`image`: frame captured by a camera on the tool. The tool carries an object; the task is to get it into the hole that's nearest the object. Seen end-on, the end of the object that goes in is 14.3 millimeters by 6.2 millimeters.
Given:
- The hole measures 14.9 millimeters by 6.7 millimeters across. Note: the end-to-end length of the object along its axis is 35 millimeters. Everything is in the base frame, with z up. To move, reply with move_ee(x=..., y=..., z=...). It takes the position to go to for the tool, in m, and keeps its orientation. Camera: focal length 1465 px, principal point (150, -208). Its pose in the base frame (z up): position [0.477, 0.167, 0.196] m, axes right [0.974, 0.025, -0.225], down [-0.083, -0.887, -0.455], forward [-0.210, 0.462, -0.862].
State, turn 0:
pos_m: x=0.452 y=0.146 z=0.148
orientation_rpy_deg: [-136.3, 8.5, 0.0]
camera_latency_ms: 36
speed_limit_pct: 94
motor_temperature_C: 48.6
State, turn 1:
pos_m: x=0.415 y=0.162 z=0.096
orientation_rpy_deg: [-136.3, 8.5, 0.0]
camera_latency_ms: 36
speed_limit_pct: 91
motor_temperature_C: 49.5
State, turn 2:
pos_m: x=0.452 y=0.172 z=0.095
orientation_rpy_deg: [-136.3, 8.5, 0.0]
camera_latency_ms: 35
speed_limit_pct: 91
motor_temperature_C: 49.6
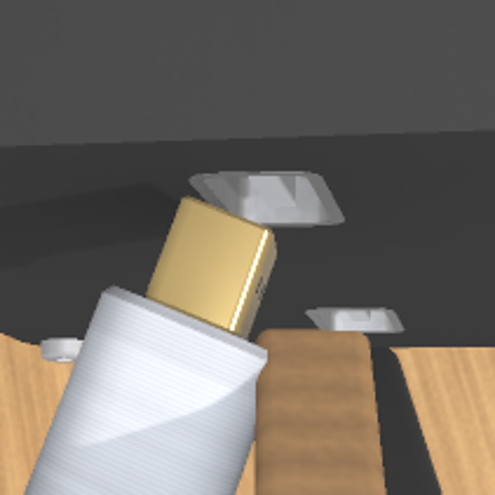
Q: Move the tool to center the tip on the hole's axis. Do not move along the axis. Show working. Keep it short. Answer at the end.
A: Now at x=0.452 y=0.172 z=0.095
Move by x=0.002 y=0.000 z=-0.001
x: 0.452 + 0.002 = 0.454
y: 0.172 + 0.000 = 0.172
z: 0.095 - 0.001 = 0.094
=> move_ee(x=0.454, y=0.172, z=0.094)
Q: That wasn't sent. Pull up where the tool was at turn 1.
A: x=0.415 y=0.162 z=0.096
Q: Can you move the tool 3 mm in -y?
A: move_ee(x=0.452, y=0.169, z=0.095)
